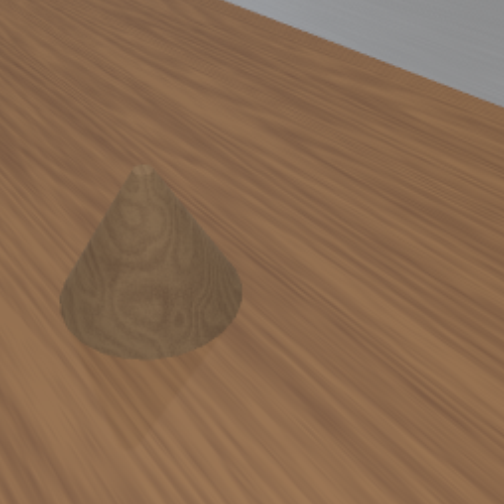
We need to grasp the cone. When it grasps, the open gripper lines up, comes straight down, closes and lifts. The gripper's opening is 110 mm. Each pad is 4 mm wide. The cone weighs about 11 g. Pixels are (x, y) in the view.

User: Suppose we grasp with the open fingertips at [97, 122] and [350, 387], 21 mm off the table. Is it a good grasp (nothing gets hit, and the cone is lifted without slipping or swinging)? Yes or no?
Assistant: No
